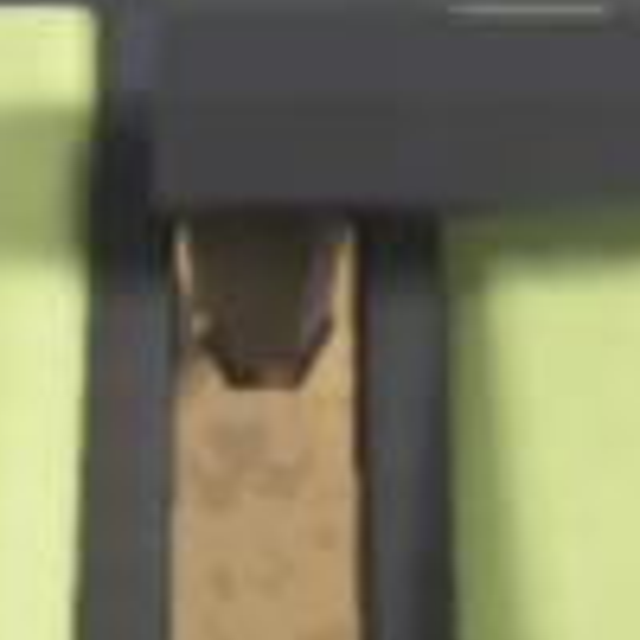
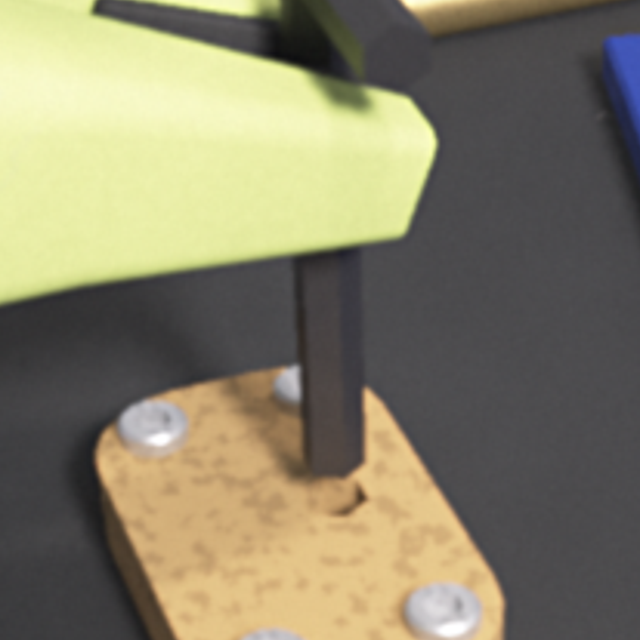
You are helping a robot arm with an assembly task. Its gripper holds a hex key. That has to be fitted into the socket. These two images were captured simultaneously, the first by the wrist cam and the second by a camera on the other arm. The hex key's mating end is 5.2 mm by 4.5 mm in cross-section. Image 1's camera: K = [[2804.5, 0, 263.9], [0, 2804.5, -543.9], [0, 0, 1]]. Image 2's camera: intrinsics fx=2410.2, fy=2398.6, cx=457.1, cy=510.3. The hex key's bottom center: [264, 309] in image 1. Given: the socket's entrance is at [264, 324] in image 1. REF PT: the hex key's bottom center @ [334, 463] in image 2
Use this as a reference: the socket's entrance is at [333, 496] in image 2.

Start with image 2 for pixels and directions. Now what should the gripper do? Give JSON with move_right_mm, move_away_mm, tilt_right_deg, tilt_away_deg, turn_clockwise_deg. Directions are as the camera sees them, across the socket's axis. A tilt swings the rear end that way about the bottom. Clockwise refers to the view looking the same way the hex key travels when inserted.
{"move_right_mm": -0.3, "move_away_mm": 0.0, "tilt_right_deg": -1, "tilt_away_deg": 2, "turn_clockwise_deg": 0}
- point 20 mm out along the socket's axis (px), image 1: [246, 264]
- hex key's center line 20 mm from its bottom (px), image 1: [264, 244]
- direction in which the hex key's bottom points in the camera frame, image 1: [0.00, 0.39, 0.92]
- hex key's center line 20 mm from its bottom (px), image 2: [326, 255]
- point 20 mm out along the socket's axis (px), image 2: [322, 290]
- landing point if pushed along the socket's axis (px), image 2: [336, 496]
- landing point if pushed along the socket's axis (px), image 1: [267, 318]
